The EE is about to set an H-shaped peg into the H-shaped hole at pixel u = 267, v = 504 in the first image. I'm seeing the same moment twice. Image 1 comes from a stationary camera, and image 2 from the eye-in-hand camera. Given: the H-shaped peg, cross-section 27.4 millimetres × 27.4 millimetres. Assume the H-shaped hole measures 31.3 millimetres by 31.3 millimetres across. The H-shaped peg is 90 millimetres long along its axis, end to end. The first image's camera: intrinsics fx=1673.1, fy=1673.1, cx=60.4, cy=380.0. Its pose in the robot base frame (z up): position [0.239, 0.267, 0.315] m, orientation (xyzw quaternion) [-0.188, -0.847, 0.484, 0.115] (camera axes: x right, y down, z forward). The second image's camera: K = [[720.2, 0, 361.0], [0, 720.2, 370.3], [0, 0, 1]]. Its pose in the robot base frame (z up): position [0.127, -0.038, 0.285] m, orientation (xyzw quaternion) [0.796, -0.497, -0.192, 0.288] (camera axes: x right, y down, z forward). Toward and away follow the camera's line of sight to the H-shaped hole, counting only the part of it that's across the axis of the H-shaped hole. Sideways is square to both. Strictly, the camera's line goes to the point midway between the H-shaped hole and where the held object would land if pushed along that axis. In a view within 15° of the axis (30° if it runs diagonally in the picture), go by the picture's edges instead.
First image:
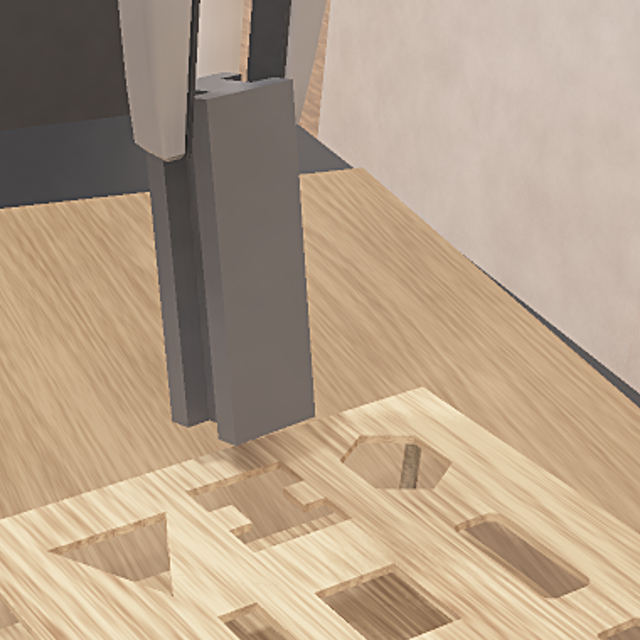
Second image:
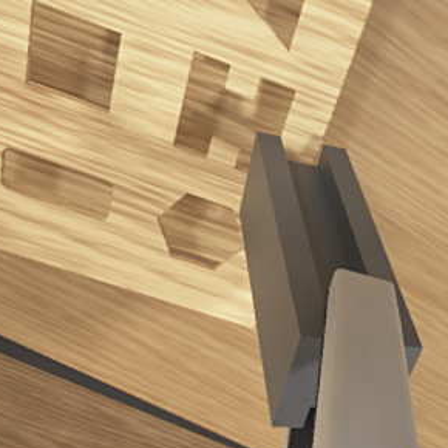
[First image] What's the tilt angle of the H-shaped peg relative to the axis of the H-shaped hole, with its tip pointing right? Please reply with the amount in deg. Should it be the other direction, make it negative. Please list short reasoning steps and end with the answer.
Tip at (243, 419)
50 mm back along its center line: (228, 240)
If it were straight, that would be at (256, 252)
The difference has a component of 29.6 px left
At about 3.9 px/mm, that's 29.6 / 3.9 = 7.6 mm
Its back end leans asin(7.6 / 50) = 9° that way, so its tip points right
Answer: 9
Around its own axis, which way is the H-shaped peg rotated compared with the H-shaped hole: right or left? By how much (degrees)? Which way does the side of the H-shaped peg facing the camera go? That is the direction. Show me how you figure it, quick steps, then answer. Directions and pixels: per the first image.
Across its tip, its midline runs from (203, 433) to (281, 405)
Matched to the H-shaped hole, that would run from (200, 432) to (284, 406)
So it's rolled about 4° right
Answer: 4° right
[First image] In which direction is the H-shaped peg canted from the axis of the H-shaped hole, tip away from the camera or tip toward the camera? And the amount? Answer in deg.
10° toward
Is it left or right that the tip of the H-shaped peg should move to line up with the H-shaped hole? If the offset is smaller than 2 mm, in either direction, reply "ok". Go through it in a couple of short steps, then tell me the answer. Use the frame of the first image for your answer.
Tip at (243, 419), H-shaped hole at (267, 504)
Gap along the axis ≈ 12.2 mm
Pushed straight in, it lands at (240, 456)
Its miss has a component of 31.9 px left
Scale that way ≈ 3.76 px/mm
Offset = 31.9 / 3.76 = 8.5 mm
Answer: Right
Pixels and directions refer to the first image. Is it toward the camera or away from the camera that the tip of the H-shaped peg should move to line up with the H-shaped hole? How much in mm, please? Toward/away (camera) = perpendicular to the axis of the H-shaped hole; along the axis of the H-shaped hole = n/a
21.9 mm toward
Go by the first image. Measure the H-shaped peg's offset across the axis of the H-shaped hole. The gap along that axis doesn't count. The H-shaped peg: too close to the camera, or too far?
Too far
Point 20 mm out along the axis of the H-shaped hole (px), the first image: (273, 440)
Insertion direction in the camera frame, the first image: [-0.01, 0.86, 0.51]
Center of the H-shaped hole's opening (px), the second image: (232, 119)
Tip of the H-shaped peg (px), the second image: (291, 181)
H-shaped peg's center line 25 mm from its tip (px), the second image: (303, 225)
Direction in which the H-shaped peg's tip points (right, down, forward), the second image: [-0.20, -0.69, 0.69]
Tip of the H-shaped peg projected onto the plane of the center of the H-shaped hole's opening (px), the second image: (294, 164)
